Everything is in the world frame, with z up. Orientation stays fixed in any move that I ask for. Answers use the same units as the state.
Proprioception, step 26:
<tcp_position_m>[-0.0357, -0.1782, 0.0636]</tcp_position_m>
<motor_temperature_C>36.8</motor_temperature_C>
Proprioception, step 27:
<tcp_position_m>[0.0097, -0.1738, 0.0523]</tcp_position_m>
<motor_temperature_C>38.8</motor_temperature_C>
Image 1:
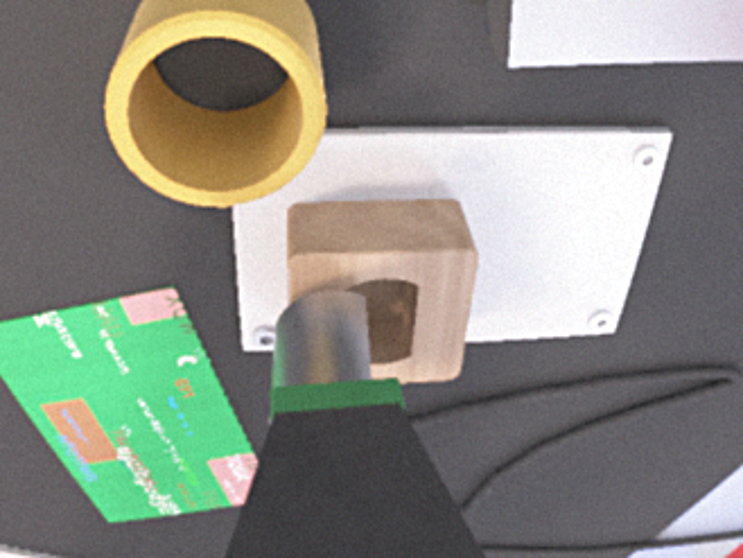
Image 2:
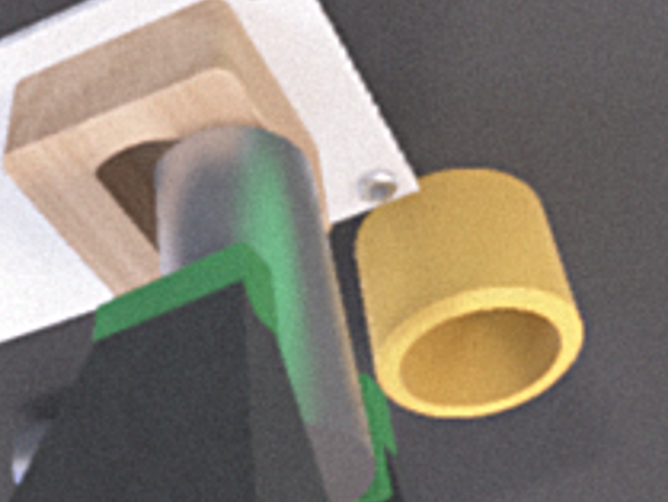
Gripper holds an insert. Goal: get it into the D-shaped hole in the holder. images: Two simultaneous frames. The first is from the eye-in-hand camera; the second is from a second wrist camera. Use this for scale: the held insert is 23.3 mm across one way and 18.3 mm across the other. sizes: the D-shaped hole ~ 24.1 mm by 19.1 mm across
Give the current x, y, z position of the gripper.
[0.0097, -0.1738, 0.0523]
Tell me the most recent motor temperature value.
38.8 C
